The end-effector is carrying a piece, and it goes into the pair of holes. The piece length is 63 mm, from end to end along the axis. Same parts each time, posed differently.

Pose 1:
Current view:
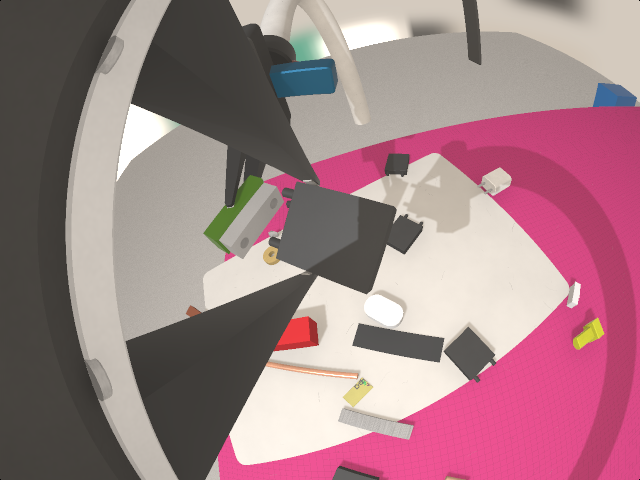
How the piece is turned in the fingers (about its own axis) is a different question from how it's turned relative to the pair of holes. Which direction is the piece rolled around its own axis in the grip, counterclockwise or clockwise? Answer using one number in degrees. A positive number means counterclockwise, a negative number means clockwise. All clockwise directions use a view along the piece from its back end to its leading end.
-1
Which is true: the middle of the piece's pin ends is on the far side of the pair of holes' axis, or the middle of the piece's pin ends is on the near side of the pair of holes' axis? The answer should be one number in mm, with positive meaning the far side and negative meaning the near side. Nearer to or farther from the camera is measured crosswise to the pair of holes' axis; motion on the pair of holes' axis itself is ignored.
5.3
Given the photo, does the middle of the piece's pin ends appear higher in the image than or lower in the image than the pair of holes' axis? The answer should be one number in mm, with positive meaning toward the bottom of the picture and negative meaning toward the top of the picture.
-7.1
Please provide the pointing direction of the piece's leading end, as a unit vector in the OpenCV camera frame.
[-0.88, -0.30, 0.38]
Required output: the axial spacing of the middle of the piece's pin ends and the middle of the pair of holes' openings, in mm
6.3 mm

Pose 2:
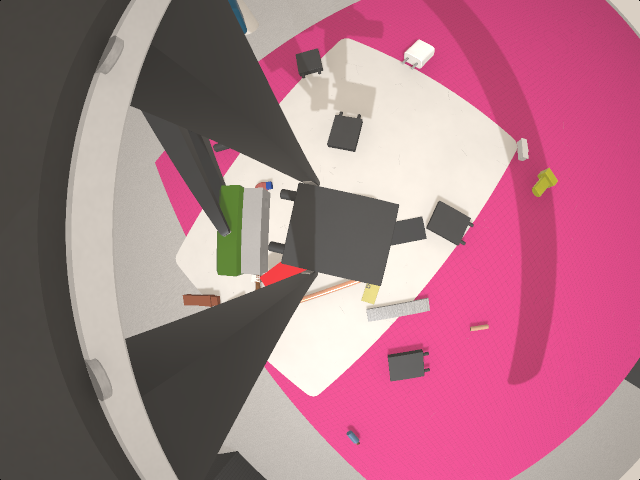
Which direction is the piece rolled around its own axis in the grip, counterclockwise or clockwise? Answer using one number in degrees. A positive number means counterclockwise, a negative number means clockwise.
-1
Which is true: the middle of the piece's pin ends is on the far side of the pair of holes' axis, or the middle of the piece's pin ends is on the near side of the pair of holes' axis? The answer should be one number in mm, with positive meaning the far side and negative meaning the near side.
6.2
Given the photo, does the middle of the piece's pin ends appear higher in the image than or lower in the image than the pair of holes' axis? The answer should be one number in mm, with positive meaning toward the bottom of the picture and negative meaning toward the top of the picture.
-6.5
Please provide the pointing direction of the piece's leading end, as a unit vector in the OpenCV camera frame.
[-0.97, -0.22, 0.08]
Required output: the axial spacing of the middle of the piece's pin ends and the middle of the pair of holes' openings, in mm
3.9 mm

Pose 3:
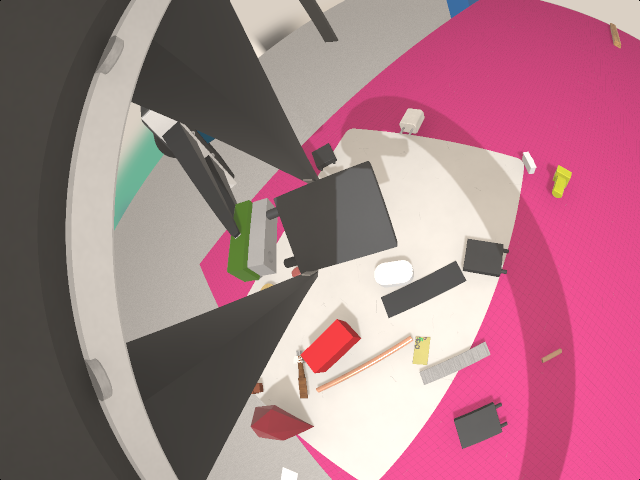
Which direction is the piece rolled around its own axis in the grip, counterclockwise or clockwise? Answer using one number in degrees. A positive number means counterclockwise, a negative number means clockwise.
10
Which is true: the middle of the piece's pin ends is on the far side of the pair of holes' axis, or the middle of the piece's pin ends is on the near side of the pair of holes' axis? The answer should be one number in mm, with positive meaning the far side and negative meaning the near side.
-3.2
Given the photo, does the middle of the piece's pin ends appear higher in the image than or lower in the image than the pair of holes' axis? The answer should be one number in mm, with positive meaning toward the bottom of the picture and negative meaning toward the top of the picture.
3.9
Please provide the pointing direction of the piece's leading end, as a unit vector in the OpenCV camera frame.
[-0.90, 0.29, 0.33]
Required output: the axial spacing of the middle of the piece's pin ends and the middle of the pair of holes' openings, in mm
4.1 mm

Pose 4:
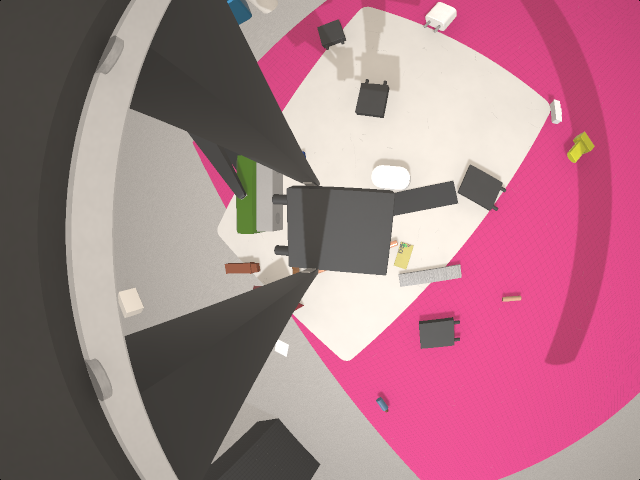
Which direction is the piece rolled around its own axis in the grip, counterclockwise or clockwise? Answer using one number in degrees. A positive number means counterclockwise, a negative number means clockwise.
17
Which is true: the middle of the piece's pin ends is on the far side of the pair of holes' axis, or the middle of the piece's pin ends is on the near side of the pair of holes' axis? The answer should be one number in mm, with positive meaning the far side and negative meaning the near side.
-8.5
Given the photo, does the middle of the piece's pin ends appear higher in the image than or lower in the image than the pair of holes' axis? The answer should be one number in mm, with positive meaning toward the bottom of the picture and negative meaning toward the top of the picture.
18.4
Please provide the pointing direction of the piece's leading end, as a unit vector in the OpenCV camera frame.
[-0.98, -0.08, 0.17]
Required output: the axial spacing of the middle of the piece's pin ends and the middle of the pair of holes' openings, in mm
1.5 mm
